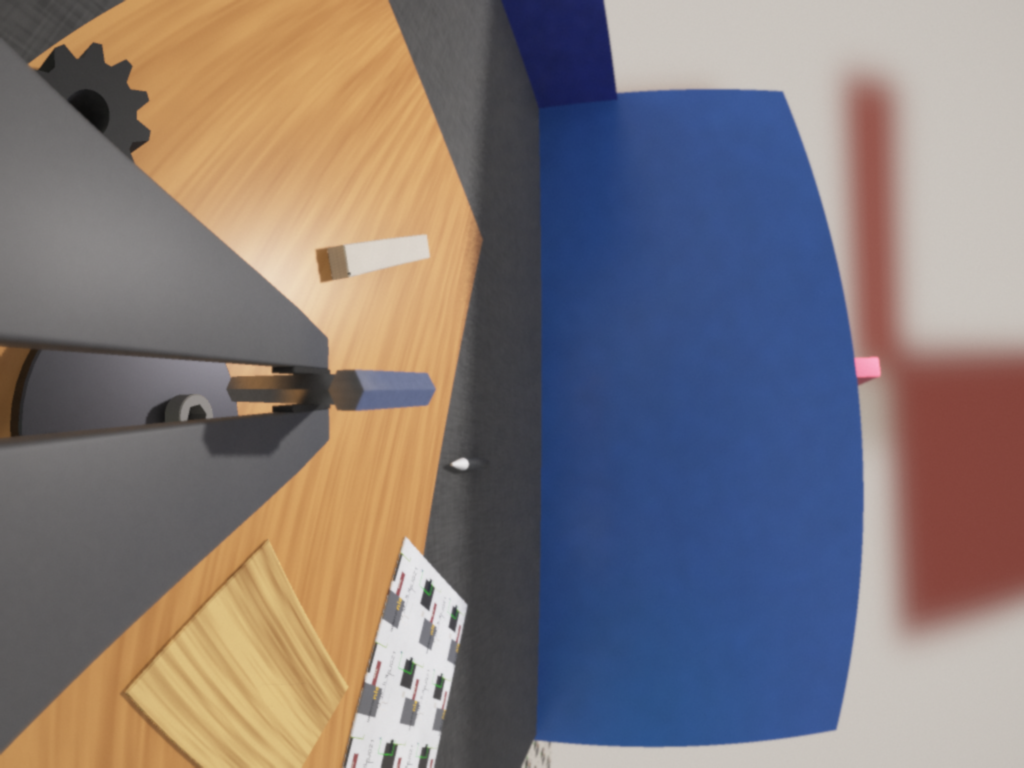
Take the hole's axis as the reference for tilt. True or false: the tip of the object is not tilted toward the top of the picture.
False
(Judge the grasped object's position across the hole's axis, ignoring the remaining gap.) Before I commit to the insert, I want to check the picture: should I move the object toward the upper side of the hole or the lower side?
Move it toward the lower side in the picture.
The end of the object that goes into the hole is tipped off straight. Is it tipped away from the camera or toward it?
away
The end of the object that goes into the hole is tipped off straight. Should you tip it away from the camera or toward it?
toward
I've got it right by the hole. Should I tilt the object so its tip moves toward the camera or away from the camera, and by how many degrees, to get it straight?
Tip toward the camera, 5°
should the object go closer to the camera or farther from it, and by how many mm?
farther from the camera, 7.9 mm
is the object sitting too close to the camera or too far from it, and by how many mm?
too close to the camera, 7.9 mm
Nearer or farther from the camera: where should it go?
farther
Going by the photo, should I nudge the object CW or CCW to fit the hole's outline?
Nudge it 10° CCW.
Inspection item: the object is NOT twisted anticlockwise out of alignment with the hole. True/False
True
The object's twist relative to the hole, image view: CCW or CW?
CW
